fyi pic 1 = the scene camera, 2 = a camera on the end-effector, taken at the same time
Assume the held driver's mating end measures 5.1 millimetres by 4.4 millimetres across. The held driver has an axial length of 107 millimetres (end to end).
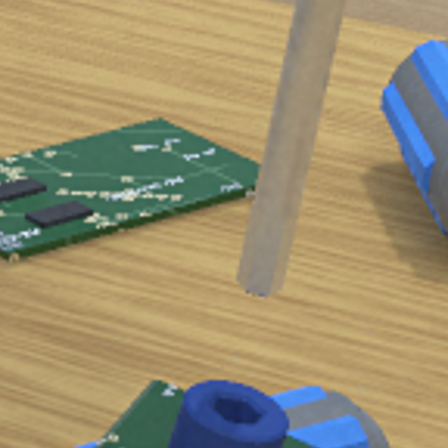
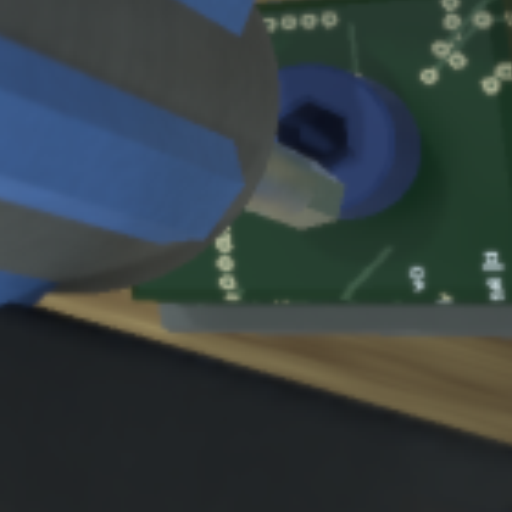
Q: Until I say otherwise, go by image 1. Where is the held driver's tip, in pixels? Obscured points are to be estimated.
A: (258, 287)
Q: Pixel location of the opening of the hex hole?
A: (237, 408)
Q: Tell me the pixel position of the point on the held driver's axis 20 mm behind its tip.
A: (294, 123)
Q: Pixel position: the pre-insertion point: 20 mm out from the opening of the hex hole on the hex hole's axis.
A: (289, 251)
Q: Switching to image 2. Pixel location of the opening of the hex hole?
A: (310, 138)
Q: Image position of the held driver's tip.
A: (309, 195)
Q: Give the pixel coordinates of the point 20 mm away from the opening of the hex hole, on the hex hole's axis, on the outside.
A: (219, 114)
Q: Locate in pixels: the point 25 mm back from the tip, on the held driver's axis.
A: (218, 157)
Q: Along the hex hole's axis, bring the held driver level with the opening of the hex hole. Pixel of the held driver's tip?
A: (359, 205)
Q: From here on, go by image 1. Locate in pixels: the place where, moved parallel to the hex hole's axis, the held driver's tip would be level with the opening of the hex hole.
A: (228, 377)
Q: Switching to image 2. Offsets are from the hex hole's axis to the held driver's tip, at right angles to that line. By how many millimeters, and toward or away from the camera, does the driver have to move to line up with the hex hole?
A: 4 mm away from the camera.
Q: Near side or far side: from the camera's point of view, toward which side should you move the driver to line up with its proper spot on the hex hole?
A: Far side
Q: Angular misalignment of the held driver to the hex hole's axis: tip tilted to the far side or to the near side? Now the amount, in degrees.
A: 4° to the far side
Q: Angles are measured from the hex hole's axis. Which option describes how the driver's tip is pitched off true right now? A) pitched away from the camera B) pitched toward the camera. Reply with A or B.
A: A
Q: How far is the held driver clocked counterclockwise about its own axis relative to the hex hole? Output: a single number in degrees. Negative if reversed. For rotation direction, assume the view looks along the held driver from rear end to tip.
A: -15
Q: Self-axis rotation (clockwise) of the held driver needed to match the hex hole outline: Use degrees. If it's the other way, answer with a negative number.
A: -15
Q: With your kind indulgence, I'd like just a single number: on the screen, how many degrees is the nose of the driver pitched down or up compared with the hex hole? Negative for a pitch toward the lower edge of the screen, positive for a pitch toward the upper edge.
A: -3°
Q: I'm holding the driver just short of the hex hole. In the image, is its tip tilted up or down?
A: Down
